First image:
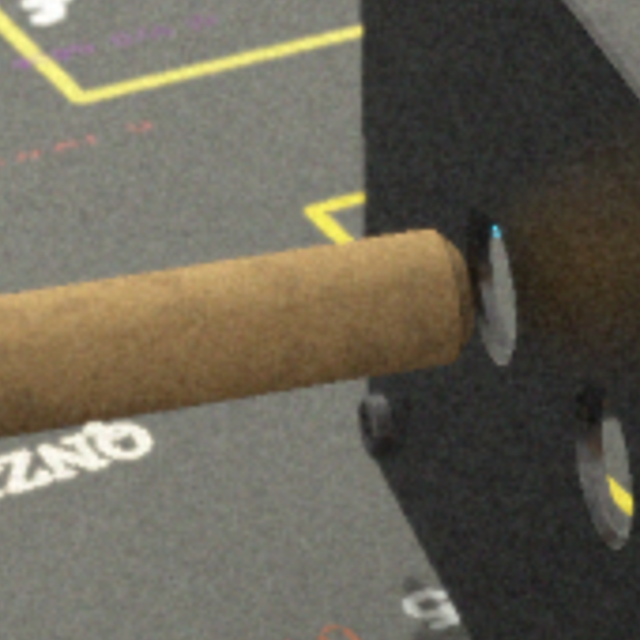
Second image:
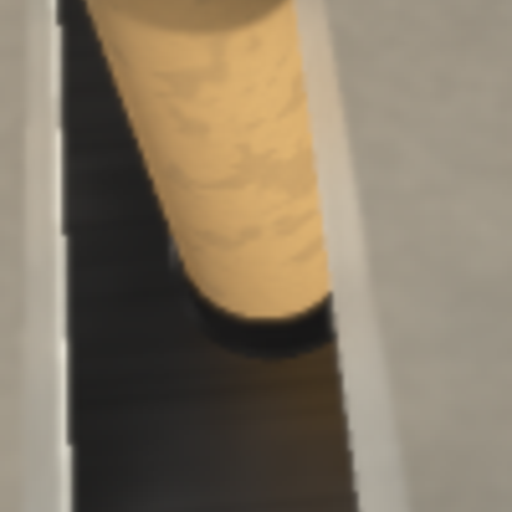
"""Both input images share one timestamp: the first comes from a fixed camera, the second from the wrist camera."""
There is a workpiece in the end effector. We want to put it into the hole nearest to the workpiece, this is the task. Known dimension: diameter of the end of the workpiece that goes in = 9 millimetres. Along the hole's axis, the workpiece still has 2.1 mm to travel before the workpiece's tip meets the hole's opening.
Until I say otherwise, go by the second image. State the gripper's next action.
It's lined up and straight, so slide it straight in.
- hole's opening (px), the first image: (490, 286)
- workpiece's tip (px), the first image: (459, 293)
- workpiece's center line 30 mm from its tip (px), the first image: (6, 366)
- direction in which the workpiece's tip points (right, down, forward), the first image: [0.94, -0.16, 0.29]
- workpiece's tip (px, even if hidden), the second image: (268, 238)
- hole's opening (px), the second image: (272, 255)
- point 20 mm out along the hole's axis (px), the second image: (227, 106)
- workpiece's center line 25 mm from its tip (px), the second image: (210, 36)
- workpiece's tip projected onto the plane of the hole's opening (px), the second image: (273, 252)
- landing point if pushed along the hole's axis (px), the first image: (490, 288)
